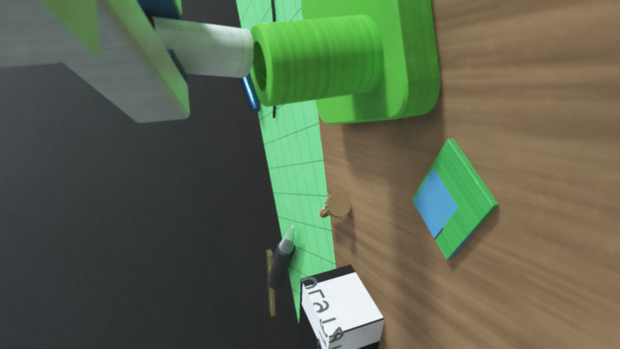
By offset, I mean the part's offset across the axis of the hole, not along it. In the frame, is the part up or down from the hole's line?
It's up from the line in the frame.
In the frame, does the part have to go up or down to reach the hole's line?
It has to go down in the frame.
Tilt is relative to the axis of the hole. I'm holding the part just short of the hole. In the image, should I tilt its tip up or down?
Up
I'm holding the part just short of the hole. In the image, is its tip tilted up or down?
Down
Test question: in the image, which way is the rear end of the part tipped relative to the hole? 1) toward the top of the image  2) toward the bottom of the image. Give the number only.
1
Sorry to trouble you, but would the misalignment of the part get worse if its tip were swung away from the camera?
Yes
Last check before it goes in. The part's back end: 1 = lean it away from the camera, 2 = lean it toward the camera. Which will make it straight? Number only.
1
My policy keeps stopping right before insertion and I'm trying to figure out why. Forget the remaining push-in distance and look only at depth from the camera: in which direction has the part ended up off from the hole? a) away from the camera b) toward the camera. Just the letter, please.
a
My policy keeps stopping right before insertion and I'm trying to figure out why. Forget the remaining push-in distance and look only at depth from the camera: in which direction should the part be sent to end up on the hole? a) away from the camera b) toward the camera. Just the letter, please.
b
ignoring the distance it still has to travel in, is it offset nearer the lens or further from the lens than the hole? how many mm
further from the lens, 3 mm
